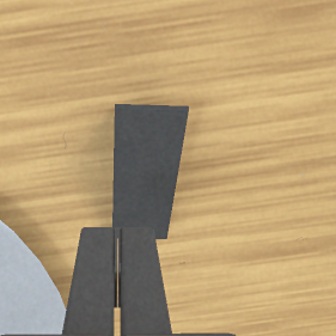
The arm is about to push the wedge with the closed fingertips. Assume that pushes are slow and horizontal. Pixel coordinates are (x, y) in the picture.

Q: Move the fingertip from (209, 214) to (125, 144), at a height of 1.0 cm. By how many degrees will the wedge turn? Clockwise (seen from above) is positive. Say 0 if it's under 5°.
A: 35
